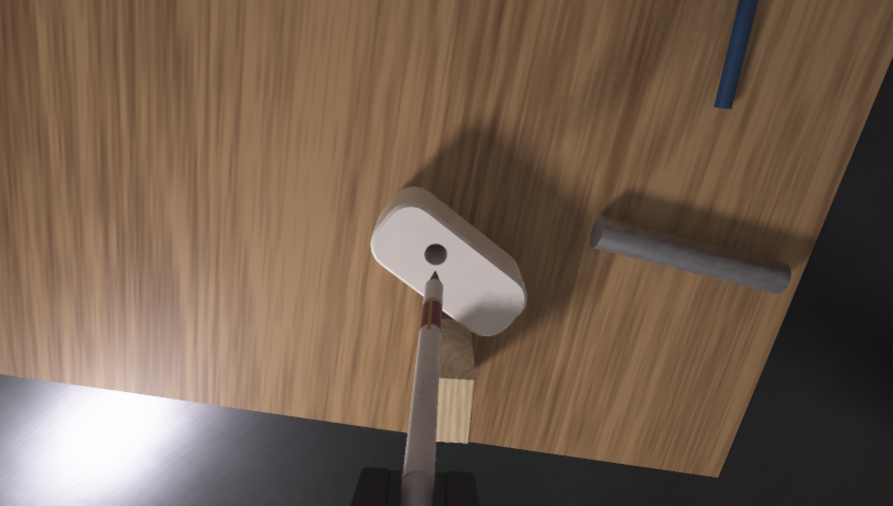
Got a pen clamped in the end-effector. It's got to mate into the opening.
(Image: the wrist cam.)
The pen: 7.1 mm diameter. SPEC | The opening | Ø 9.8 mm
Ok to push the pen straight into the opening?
Not yet. Swing the pen's back end 2° toward the camera, pivoting on its leading end. Shift the pen 1.7 mm toward the camera. Then push it straight in.
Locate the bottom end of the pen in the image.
(435, 271)
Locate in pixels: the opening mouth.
(435, 254)
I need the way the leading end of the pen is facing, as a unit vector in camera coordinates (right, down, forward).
[0.02, -0.38, 0.93]
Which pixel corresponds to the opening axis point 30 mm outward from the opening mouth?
(434, 281)
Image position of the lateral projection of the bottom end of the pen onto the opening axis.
(435, 267)
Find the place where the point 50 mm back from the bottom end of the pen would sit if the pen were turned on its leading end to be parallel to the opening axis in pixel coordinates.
(433, 328)
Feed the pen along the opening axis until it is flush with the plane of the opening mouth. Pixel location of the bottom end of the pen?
(435, 258)
